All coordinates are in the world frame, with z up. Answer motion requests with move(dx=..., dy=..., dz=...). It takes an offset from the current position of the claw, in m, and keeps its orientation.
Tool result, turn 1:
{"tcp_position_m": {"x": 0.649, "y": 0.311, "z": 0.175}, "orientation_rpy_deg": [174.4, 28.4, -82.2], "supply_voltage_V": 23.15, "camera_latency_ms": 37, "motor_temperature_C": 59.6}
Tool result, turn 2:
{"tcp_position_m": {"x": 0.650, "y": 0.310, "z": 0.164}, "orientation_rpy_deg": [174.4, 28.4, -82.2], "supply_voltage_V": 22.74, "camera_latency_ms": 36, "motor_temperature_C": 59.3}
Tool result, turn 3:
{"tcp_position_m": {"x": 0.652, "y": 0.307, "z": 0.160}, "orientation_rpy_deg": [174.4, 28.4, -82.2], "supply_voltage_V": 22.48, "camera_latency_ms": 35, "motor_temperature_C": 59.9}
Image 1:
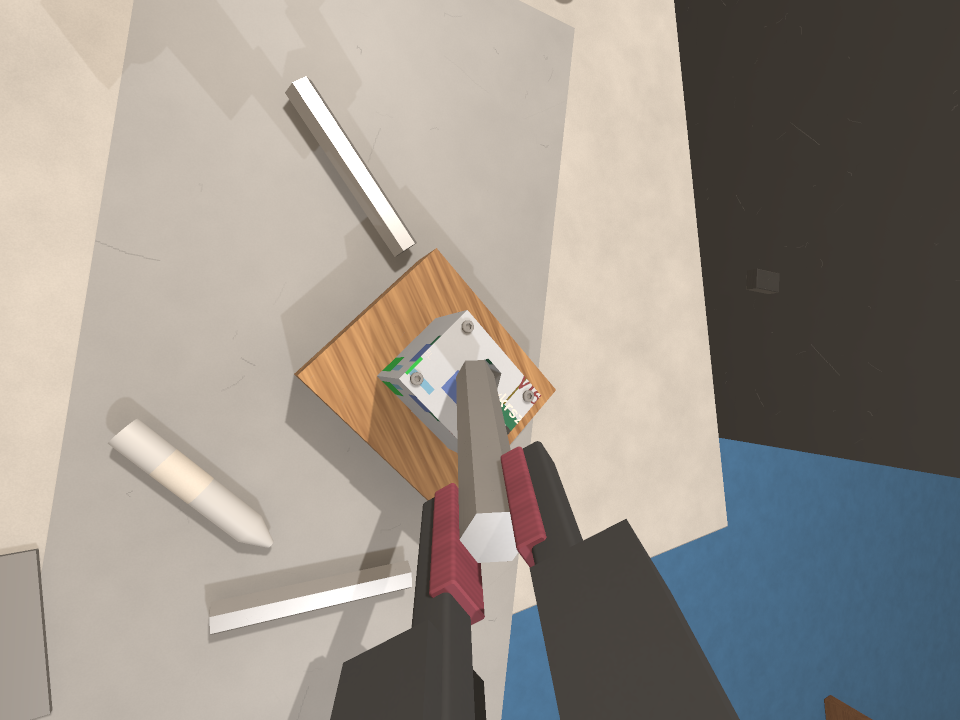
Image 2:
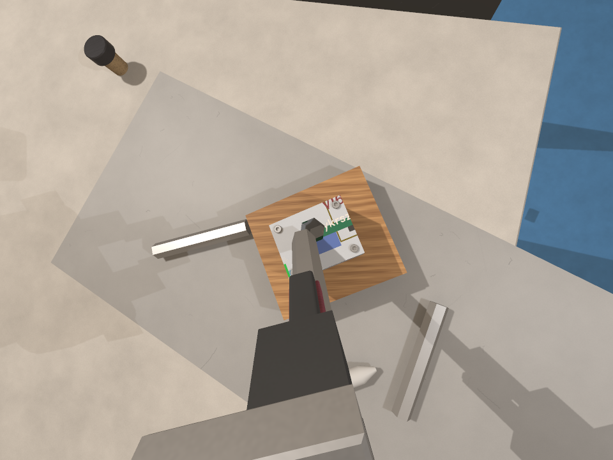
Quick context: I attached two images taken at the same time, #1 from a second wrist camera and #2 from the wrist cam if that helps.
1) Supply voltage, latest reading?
22.48 V
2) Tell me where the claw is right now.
{"x": 0.652, "y": 0.307, "z": 0.160}
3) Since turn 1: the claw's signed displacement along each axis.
{"x": 0.003, "y": -0.004, "z": -0.015}
